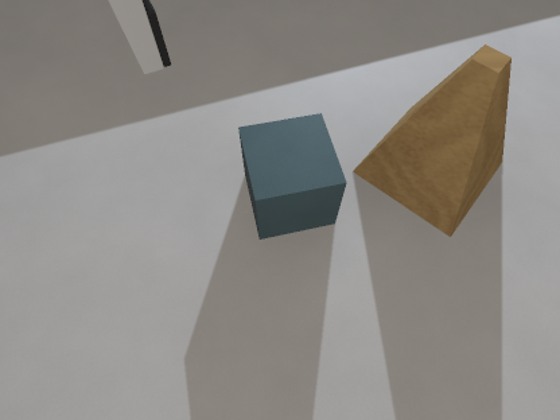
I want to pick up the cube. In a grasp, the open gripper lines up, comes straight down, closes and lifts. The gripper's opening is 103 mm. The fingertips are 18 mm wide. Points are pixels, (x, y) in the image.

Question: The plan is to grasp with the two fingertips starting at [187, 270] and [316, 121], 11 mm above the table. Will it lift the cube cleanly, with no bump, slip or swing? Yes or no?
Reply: No
